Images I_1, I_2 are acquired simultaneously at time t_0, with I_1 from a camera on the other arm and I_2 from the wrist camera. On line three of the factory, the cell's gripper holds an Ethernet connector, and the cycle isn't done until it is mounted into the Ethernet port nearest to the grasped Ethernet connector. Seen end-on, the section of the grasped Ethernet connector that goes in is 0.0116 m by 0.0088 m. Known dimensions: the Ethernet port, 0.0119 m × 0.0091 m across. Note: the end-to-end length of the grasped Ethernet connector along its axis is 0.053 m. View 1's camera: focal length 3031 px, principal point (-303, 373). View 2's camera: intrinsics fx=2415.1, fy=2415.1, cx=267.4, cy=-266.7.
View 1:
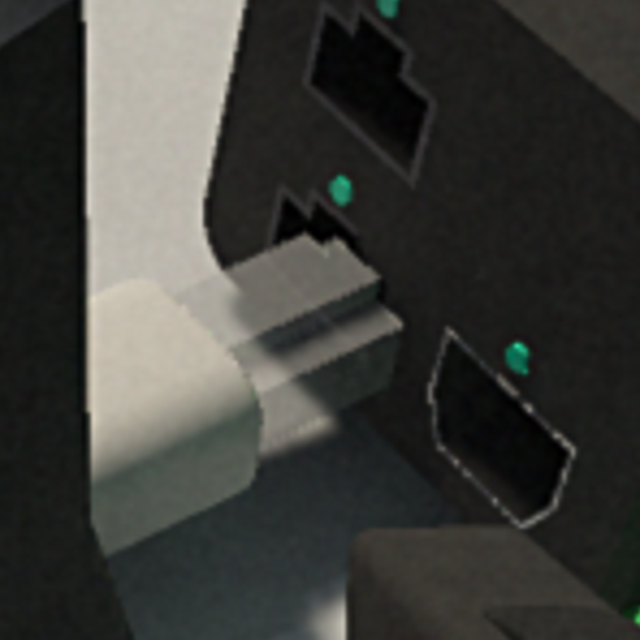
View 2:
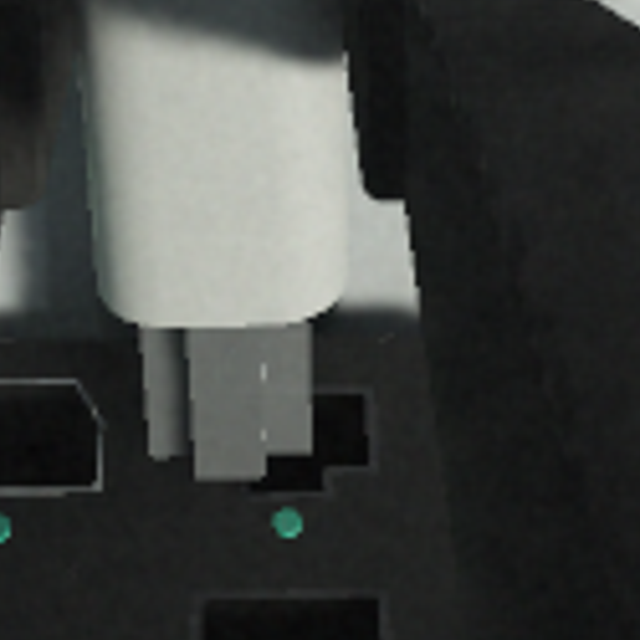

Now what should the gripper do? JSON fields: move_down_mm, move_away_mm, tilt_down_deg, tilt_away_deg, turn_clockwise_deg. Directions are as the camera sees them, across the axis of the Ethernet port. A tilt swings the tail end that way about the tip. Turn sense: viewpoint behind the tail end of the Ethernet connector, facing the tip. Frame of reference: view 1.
{"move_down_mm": -3.4, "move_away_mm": 2.0, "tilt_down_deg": -3, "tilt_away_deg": -1, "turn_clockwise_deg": 0}
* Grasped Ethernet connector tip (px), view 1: (349, 308)
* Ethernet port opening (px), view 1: (323, 271)
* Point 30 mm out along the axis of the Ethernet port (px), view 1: (0, 399)
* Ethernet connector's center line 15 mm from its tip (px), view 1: (192, 381)
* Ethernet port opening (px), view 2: (285, 431)
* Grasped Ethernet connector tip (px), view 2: (231, 423)
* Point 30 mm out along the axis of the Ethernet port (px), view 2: (282, 114)
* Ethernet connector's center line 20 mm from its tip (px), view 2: (220, 209)
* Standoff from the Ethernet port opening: 0.4 mm
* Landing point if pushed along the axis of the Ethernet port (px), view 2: (231, 427)
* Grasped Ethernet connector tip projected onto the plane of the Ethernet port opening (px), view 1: (354, 306)
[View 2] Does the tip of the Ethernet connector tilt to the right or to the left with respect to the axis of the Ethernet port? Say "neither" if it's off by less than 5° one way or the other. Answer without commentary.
neither
